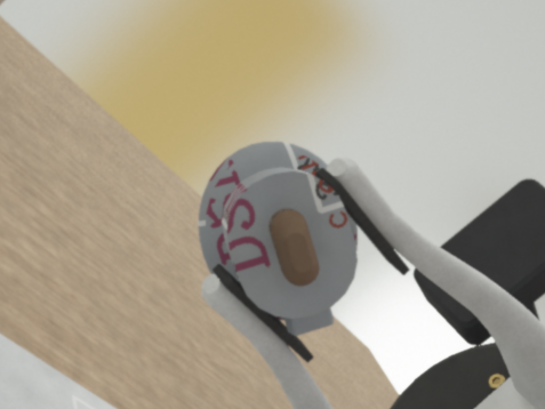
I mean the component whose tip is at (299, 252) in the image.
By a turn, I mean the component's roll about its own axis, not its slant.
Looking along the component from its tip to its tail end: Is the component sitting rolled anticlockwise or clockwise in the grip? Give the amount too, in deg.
Clockwise, 26°
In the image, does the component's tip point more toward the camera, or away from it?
Toward
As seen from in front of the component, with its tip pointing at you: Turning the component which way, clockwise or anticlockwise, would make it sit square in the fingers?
Anticlockwise
